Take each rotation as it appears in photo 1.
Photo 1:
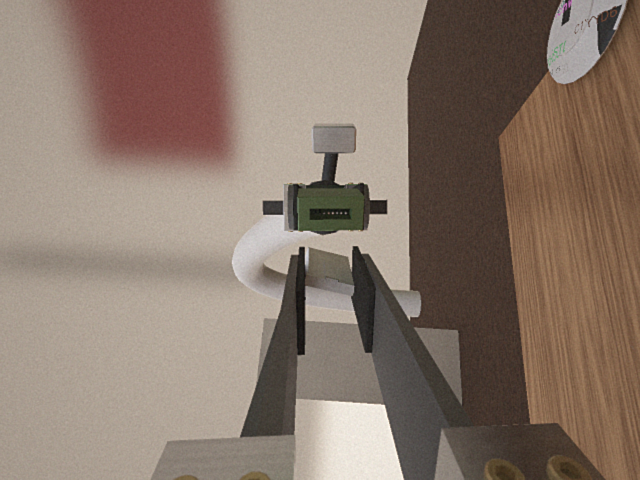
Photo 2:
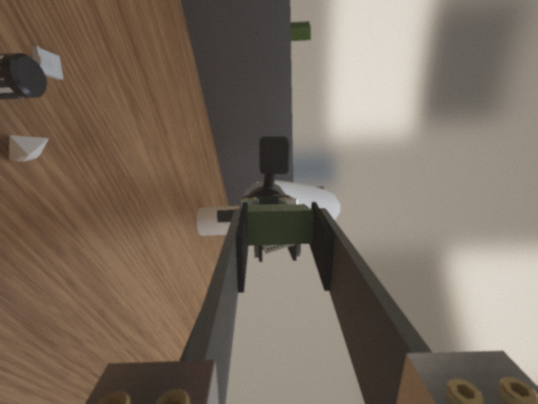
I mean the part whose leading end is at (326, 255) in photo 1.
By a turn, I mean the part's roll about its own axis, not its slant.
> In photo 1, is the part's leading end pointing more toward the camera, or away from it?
away
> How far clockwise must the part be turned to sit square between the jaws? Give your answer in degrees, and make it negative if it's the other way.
-16
